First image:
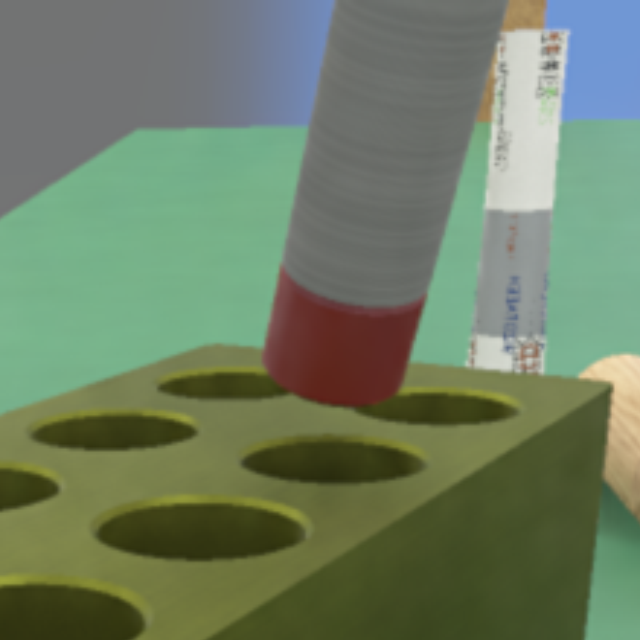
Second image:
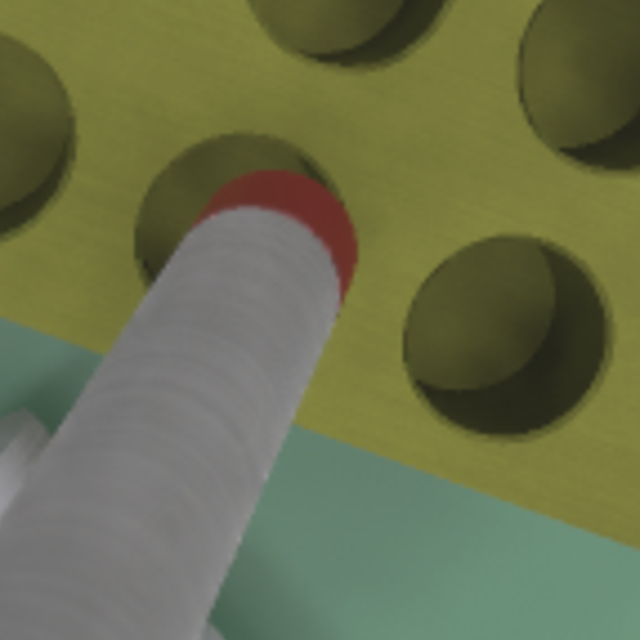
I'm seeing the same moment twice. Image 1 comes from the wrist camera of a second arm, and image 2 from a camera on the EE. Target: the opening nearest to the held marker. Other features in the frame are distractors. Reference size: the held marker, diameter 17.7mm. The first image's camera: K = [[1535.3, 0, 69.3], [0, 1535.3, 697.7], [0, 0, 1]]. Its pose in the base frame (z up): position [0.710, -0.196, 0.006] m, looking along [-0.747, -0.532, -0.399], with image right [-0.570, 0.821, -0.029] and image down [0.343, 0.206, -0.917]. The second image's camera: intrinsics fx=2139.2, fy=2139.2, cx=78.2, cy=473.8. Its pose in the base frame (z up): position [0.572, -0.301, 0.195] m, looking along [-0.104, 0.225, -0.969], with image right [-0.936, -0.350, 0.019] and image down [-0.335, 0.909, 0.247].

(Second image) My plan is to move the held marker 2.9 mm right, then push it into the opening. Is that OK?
No. That move goes the wrong way. Swing the held marker's tail end 16° right and 12° up in the image, pivoting on its leading end. Move the held marker 2.9 mm left. Then slide it straight in.
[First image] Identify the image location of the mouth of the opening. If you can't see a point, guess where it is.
(332, 457)
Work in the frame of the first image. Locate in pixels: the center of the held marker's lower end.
(330, 374)
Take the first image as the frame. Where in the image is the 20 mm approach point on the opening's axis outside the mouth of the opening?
(339, 293)
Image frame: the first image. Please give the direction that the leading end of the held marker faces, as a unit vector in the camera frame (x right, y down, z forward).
[-0.10, 0.74, 0.67]
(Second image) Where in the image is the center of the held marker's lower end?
(277, 245)
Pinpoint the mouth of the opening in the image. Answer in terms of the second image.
(242, 241)
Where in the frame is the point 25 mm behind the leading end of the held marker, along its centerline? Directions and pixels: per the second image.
(231, 331)
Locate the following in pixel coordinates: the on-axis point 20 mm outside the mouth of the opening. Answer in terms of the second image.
(260, 268)
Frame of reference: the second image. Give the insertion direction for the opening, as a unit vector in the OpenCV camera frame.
[-0.02, -0.25, 0.97]
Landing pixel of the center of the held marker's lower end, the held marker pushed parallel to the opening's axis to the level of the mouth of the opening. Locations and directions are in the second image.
(267, 233)
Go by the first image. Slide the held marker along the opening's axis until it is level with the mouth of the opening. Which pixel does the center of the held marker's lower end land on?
(327, 451)
